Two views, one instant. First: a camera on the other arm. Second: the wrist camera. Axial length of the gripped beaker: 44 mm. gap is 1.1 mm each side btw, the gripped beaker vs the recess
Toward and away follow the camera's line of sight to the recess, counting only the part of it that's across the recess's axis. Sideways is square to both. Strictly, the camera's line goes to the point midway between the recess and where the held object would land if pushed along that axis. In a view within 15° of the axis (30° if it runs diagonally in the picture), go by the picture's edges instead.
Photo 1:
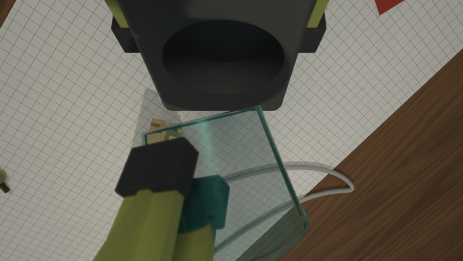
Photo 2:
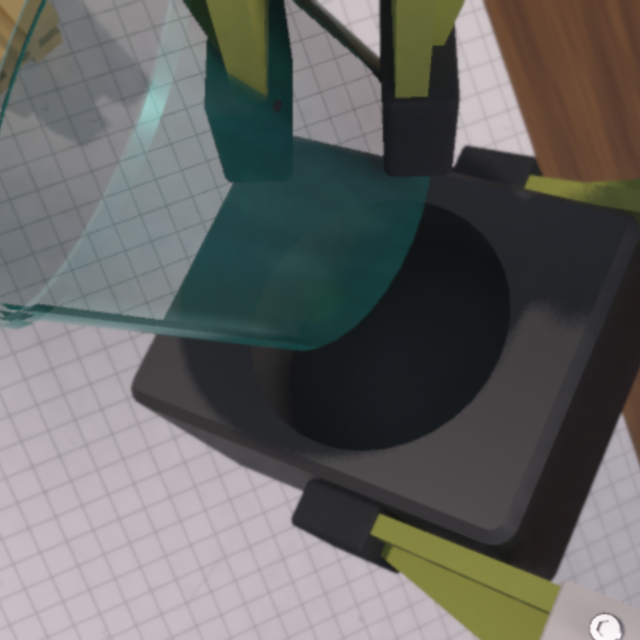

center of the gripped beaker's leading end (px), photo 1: [201, 118]
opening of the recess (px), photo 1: [223, 63]
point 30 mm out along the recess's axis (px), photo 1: [222, 135]
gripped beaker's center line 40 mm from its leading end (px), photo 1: [225, 220]
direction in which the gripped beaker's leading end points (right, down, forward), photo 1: [-0.23, -0.97, -0.08]
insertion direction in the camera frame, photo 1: [0.00, -0.92, 0.39]
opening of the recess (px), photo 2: [375, 320]
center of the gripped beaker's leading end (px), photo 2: [330, 211]
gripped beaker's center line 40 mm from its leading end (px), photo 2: [88, 103]
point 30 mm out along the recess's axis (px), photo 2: [309, 235]
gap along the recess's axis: 21.3 mm
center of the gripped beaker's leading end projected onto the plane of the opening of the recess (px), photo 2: [373, 273]
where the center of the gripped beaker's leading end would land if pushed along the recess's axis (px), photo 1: [203, 70]

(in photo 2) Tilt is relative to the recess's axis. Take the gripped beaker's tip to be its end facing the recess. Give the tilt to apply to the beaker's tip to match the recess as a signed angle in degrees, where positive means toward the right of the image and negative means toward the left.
-26°

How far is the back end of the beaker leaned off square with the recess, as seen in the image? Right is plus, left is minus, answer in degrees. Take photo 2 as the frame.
-26°

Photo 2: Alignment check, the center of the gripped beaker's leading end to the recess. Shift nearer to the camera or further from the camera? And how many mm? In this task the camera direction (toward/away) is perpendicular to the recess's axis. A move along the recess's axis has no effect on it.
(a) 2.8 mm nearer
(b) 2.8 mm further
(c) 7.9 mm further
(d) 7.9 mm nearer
d

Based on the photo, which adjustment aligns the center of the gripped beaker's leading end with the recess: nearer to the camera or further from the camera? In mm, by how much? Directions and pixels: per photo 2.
nearer, 7.9 mm

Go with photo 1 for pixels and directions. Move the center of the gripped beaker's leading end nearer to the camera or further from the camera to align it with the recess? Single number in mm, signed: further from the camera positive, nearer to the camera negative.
-4.8
